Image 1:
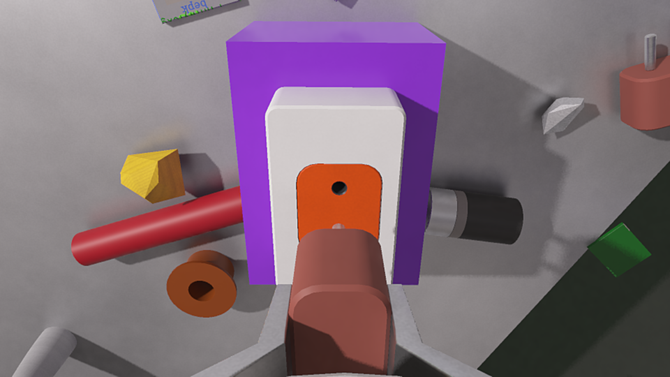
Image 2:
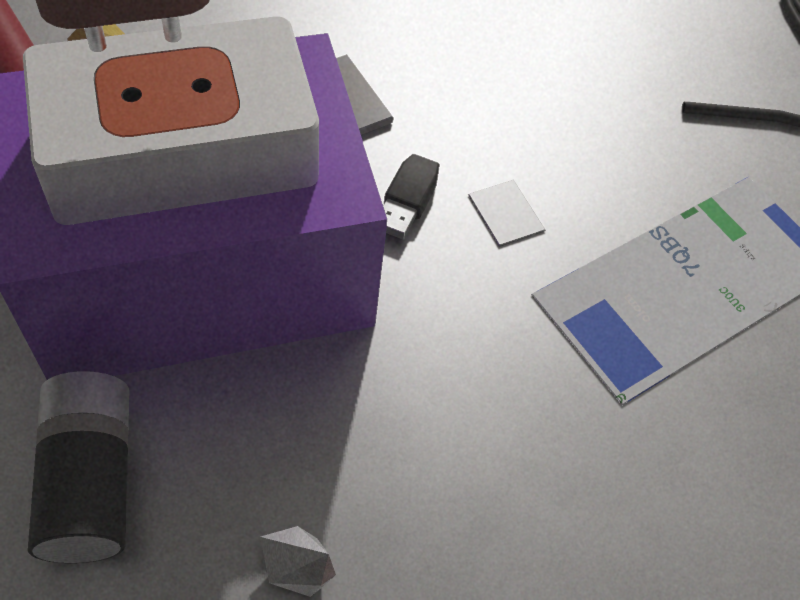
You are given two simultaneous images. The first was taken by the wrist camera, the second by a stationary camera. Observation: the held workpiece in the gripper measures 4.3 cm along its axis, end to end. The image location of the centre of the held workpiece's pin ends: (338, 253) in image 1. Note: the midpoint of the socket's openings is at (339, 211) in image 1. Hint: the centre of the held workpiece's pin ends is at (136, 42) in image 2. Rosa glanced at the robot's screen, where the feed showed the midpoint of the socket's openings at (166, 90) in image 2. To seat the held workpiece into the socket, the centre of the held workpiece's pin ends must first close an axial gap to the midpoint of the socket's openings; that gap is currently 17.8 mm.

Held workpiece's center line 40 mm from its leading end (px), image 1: (339, 345)
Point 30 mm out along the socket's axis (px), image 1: (339, 261)
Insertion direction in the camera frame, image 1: [0.00, -0.45, 0.89]
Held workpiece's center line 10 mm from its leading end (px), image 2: (129, 12)
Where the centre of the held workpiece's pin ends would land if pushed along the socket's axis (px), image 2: (146, 92)
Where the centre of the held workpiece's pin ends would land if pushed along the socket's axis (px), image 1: (338, 224)
